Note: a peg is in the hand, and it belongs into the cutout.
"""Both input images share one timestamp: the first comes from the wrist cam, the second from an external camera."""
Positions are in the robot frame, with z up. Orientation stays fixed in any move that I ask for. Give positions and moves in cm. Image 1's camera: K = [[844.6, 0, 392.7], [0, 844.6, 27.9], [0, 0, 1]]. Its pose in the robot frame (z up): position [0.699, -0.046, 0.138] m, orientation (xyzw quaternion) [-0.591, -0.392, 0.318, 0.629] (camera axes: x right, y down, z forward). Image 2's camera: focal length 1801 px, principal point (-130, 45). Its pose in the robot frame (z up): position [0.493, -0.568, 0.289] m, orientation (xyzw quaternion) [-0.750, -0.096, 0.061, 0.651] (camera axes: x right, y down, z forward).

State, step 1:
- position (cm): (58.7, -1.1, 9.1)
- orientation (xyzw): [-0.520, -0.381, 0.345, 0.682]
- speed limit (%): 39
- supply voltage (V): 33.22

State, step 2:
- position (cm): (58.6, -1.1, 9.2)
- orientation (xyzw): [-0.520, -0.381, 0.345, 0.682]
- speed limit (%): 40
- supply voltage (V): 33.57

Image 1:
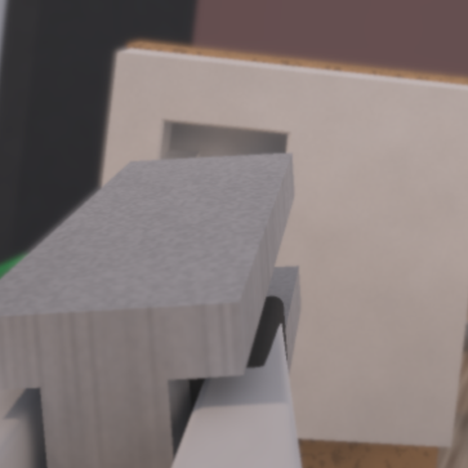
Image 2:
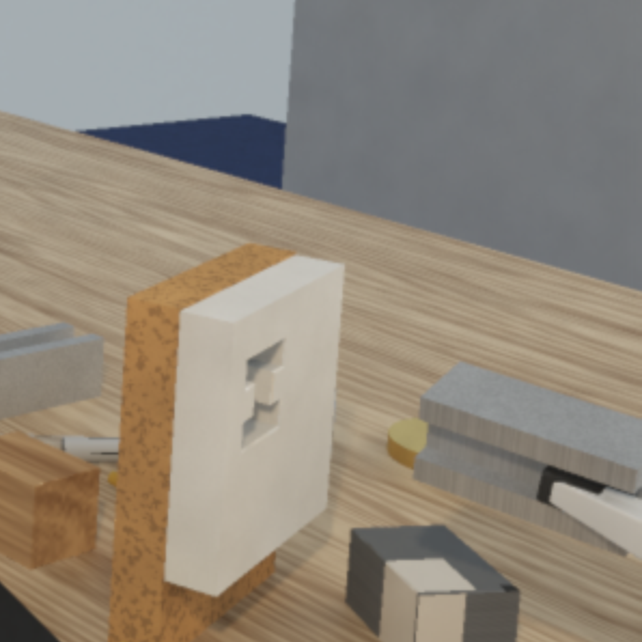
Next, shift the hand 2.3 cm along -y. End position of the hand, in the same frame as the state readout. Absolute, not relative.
(58.6, -3.4, 9.2)

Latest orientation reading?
[-0.520, -0.381, 0.345, 0.682]
